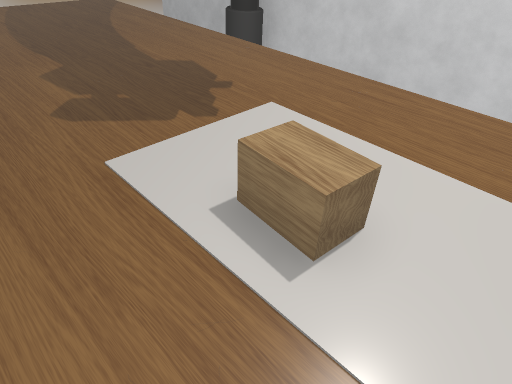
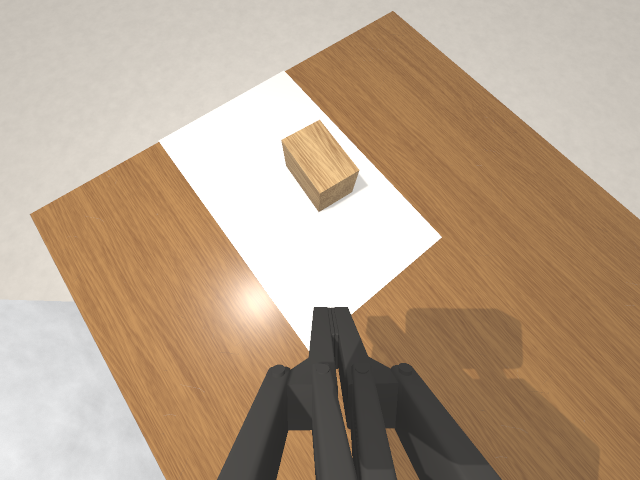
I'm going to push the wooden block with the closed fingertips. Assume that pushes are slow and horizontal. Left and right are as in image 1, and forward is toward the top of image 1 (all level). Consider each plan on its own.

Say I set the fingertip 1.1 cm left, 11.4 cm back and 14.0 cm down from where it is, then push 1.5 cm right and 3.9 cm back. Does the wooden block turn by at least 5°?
No.

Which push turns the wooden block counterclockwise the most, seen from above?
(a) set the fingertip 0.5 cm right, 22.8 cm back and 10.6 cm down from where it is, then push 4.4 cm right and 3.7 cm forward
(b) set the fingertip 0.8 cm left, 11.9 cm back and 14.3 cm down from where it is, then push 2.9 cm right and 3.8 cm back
(a)

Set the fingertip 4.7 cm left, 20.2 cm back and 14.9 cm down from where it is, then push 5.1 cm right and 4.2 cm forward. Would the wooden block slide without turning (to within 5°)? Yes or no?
No

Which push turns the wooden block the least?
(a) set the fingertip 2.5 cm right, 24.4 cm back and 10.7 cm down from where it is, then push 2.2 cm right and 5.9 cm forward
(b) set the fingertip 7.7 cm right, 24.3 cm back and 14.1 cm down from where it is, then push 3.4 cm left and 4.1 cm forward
(b)

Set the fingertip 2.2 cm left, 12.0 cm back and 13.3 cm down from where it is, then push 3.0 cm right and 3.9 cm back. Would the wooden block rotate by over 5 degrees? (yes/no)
no

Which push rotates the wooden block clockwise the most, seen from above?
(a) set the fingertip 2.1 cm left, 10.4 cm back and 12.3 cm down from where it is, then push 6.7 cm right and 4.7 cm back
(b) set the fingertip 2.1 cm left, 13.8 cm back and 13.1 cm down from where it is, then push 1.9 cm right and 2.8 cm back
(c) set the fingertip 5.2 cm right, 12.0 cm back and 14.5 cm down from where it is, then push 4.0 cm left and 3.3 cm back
(a)
